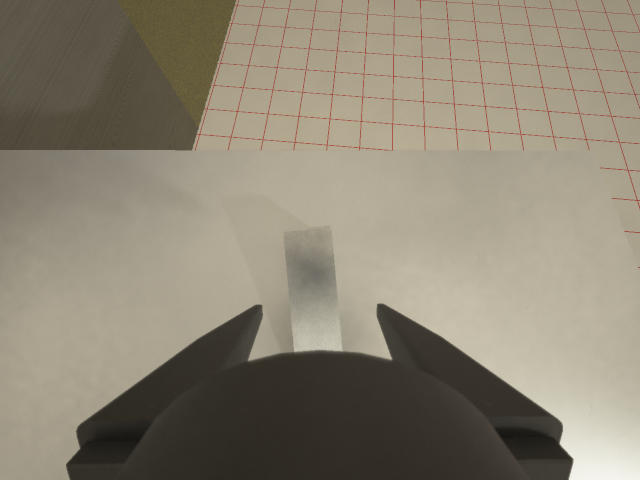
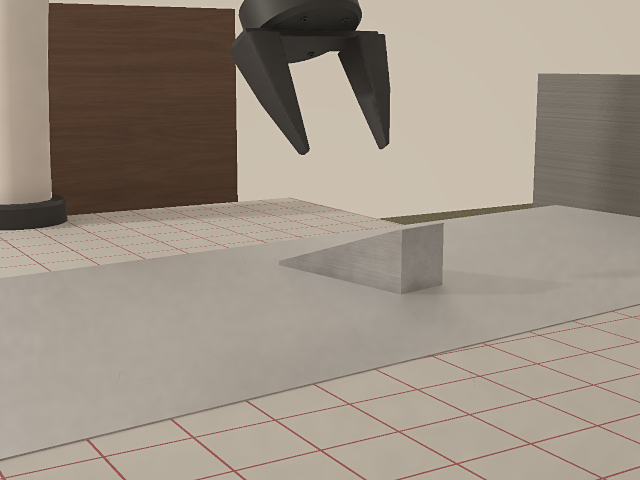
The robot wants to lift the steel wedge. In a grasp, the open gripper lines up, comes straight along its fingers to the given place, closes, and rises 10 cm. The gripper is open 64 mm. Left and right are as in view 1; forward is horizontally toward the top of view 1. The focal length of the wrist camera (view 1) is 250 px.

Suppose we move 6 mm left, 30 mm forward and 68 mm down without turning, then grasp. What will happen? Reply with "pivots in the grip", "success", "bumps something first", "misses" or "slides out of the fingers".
success

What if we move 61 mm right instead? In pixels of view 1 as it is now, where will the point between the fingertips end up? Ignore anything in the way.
(428, 310)

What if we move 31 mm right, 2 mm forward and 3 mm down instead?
(373, 306)
